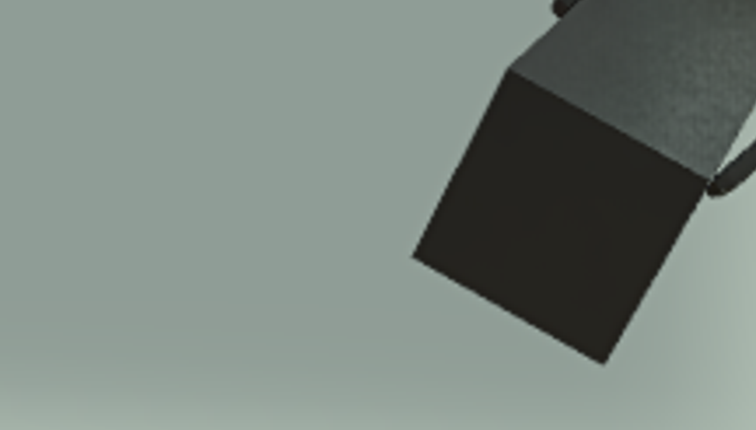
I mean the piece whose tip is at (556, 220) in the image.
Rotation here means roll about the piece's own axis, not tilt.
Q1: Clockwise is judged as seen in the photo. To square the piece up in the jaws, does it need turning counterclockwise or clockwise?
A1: Clockwise
